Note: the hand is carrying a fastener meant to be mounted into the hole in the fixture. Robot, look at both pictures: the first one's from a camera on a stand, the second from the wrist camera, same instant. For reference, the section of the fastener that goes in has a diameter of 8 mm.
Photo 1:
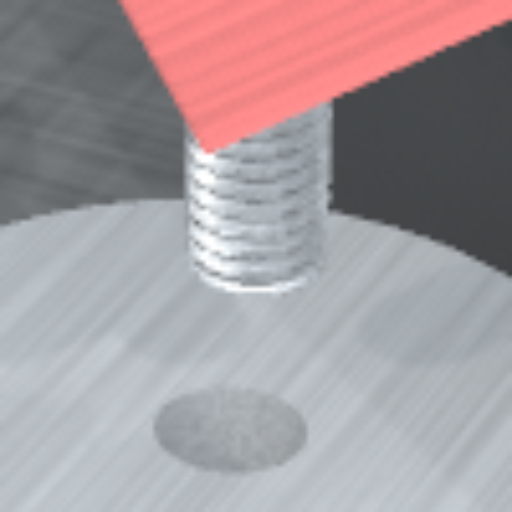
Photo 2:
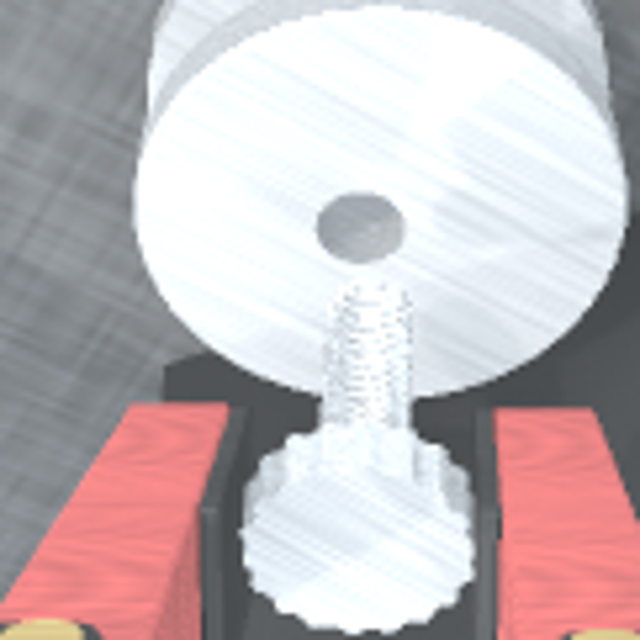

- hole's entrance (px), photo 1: (230, 429)
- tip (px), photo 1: (256, 258)
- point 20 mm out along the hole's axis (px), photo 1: (247, 119)
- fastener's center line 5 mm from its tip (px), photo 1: (257, 182)
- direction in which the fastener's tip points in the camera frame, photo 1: [0.00, 0.80, 0.59]
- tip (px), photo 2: (370, 310)
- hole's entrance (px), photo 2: (360, 228)
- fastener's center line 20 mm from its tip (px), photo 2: (363, 458)
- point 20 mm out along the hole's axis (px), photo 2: (362, 371)
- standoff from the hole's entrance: 10.7 mm
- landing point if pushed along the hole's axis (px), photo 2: (369, 237)
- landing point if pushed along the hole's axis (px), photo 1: (247, 420)

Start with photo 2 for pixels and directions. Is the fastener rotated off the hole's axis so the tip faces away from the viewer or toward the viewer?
away

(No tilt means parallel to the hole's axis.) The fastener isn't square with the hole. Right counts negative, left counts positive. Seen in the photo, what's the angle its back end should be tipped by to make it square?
-2°

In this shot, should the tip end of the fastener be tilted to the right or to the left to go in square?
It should be tilted to the left.

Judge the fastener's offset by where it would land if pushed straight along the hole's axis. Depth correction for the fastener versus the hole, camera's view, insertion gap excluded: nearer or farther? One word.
nearer

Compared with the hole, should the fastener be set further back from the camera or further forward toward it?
Further forward

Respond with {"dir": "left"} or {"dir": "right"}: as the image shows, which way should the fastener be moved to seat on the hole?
{"dir": "left"}

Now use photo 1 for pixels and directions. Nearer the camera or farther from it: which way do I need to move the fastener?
Nearer the camera.

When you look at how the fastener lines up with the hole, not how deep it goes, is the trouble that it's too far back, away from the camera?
Yes
